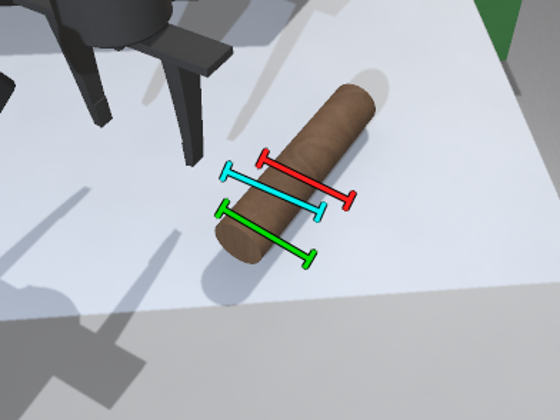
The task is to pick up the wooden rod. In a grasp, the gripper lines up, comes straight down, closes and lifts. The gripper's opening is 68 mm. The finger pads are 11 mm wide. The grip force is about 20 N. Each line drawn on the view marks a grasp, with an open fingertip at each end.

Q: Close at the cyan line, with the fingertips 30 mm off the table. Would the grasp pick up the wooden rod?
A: No.
